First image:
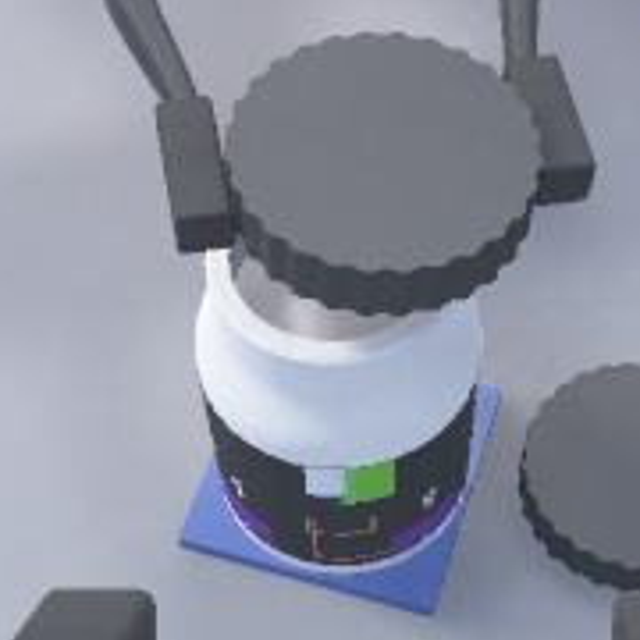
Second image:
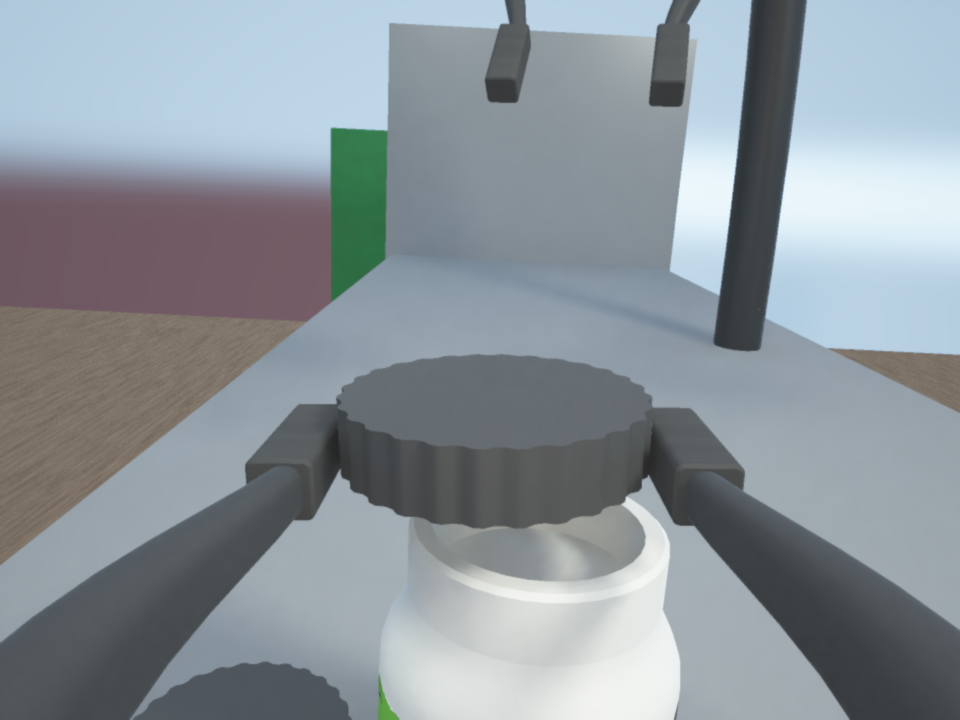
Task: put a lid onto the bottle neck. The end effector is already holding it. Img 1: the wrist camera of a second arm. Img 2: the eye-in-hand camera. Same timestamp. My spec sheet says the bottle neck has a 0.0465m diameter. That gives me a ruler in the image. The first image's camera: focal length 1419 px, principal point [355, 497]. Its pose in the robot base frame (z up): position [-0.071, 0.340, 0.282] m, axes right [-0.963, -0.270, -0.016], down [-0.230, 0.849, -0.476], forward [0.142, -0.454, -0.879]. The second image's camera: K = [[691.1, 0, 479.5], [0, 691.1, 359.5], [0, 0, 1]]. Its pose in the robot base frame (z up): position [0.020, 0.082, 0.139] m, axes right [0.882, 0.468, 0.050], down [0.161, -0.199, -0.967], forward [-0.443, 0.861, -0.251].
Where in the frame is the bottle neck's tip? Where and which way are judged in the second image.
[537, 522]

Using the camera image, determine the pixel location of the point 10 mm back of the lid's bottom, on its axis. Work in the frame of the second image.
[494, 400]

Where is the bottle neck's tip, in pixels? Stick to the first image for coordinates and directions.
[334, 253]

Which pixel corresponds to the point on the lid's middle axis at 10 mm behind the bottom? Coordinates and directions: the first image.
[383, 152]

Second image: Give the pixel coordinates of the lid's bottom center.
[493, 455]

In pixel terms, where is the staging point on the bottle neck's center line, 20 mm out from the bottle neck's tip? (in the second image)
[546, 417]

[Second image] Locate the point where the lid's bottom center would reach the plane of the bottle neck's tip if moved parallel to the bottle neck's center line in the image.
[489, 522]

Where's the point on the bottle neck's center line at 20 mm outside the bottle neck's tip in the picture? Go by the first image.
[330, 178]

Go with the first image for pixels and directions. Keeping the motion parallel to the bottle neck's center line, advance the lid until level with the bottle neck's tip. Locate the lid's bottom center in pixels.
[380, 240]

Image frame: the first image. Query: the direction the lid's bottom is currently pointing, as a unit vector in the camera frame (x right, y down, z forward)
[-0.03, 0.48, 0.88]

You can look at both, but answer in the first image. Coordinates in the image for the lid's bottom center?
[380, 192]

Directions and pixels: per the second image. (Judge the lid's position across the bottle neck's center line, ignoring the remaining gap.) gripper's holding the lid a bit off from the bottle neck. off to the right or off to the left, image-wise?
to the left

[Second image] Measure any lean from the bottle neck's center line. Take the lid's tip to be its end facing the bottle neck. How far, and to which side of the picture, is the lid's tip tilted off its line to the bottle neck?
3° to the right

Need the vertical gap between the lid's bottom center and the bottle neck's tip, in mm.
13 mm

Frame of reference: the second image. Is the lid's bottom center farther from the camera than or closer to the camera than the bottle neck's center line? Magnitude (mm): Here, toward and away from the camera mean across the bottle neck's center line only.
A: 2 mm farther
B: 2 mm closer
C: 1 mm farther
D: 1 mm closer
B

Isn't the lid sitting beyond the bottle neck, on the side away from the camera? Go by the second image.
No
